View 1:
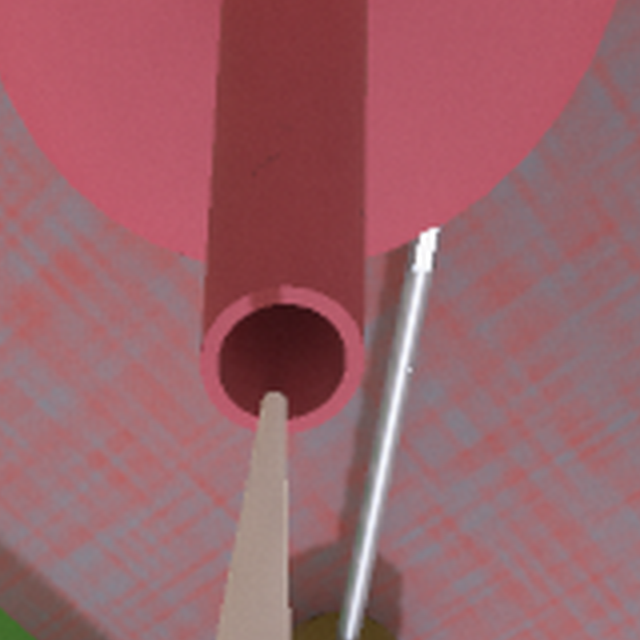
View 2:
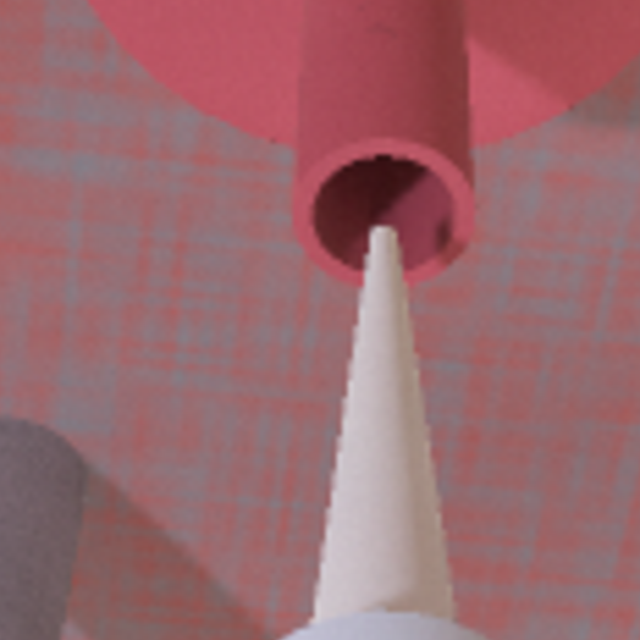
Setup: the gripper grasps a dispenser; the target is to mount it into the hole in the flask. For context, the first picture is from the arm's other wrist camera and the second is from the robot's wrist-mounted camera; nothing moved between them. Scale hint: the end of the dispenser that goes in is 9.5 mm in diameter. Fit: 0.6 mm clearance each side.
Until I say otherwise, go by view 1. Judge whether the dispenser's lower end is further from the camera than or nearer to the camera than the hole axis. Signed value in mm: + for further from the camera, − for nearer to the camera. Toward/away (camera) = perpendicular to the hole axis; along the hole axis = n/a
1
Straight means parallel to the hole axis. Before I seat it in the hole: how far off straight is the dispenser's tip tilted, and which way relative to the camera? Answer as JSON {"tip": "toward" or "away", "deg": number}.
{"tip": "toward", "deg": 2}
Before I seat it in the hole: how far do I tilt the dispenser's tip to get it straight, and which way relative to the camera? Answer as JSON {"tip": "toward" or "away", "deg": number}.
{"tip": "away", "deg": 2}
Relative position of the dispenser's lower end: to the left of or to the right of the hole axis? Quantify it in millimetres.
1 mm left
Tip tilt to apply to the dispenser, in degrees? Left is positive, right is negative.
+2°
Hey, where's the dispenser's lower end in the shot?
(274, 401)
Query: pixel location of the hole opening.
(281, 363)
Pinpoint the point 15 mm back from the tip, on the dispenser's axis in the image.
(261, 542)
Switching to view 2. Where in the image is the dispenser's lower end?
(383, 236)
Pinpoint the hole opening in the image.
(384, 215)
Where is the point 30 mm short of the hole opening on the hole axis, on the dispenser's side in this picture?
(384, 483)
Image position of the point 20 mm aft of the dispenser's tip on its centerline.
(384, 397)
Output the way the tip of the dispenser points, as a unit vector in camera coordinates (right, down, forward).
[0.00, -0.54, 0.84]
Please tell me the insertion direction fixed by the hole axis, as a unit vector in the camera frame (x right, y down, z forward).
[0.00, -0.58, 0.81]
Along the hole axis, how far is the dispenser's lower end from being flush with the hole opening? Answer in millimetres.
4 mm
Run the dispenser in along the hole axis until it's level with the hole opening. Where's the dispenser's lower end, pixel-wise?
(383, 207)
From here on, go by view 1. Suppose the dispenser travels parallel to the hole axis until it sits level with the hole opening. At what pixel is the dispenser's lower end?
(275, 370)
